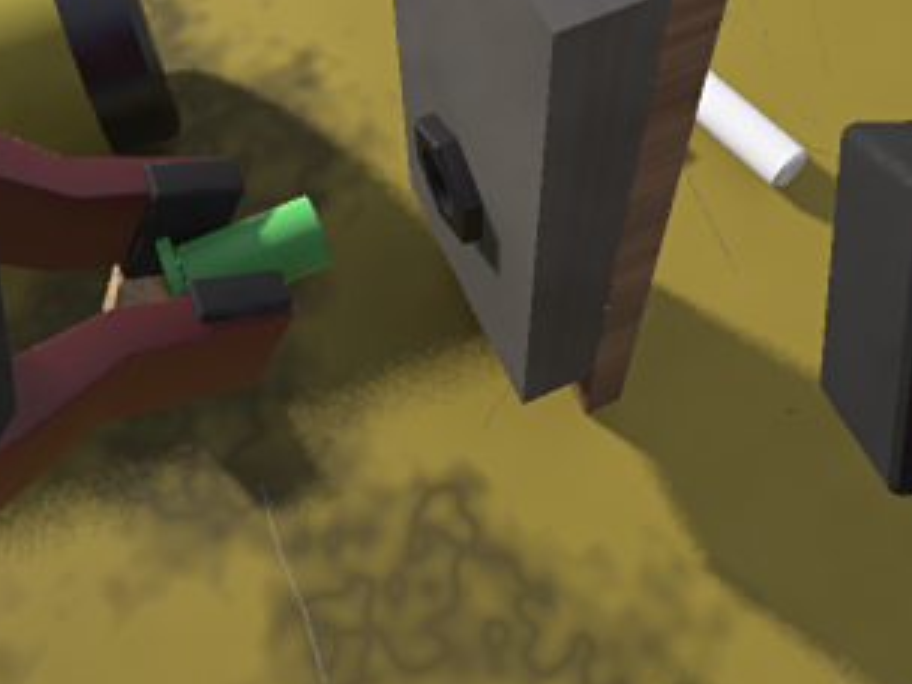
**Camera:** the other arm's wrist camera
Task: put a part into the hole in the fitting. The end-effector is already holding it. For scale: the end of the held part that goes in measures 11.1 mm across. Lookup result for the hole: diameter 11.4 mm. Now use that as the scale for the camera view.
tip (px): [318, 230]
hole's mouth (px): [437, 183]
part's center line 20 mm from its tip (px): [193, 280]
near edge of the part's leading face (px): [321, 229]
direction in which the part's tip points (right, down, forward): [0.91, -0.36, 0.20]
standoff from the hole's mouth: 20 mm
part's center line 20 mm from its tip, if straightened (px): [193, 280]
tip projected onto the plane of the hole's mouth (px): [437, 182]

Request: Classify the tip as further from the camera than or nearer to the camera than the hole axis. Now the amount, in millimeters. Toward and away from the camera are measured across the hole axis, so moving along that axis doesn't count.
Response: Unclear from this view: probably between 6 mm nearer and 5 mm further. A closer look or another angle would help.

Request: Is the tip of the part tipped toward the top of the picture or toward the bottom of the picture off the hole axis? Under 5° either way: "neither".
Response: neither
